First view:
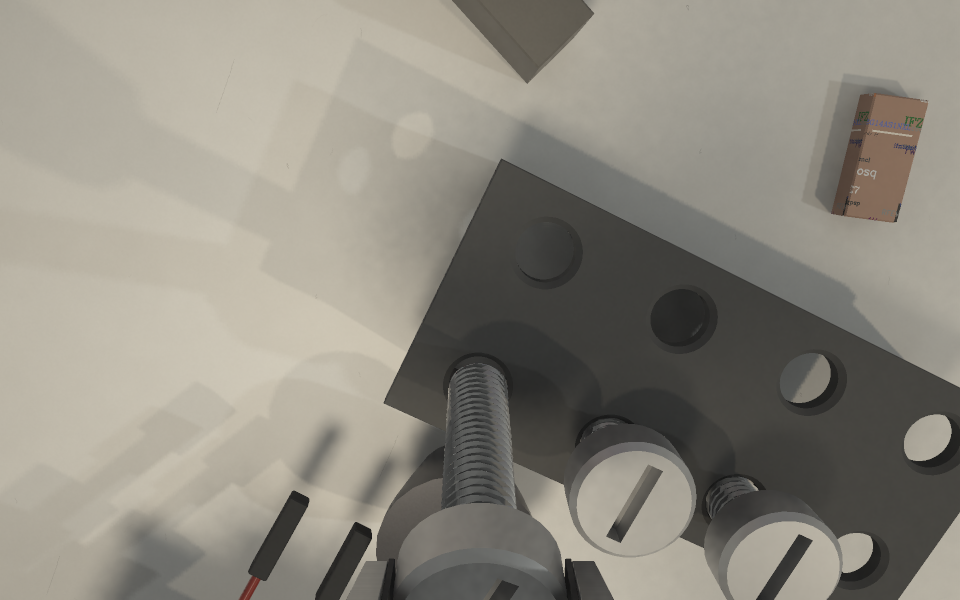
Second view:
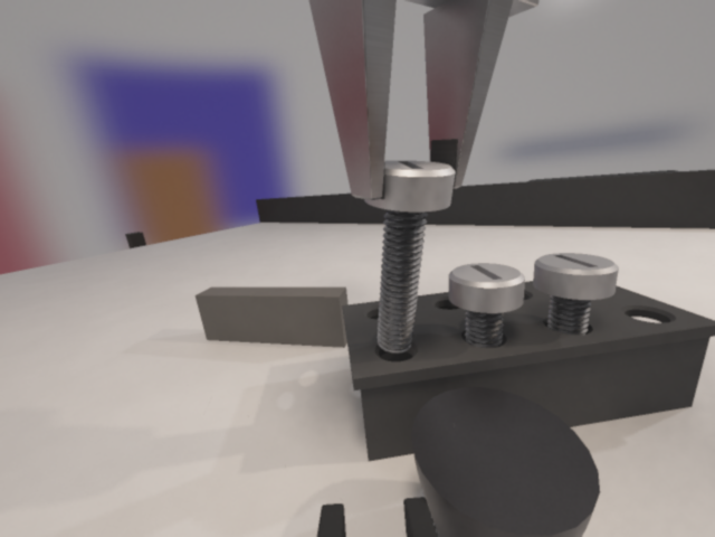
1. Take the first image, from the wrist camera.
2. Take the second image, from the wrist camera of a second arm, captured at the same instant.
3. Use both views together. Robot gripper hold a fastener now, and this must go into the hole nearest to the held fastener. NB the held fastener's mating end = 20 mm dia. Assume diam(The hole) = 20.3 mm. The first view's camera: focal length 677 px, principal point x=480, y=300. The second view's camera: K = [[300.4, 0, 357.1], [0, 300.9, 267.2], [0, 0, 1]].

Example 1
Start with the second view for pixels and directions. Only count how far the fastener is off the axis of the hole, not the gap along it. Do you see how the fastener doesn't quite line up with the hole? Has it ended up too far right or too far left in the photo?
It's ended up too far left.
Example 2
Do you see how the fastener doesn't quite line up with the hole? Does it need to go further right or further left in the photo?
It needs to go further right.
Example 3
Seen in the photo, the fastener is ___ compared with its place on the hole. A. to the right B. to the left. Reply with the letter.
B
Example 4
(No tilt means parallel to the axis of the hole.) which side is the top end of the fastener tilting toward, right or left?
right
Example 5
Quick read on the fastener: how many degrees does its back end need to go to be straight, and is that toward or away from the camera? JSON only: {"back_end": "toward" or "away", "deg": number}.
{"back_end": "away", "deg": 9}
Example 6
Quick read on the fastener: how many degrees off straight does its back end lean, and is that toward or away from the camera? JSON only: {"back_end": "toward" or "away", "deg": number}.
{"back_end": "toward", "deg": 9}
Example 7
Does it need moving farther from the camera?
No.
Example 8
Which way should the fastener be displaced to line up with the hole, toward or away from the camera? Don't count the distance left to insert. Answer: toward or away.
toward
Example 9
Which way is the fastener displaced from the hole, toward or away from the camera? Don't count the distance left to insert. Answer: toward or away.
away
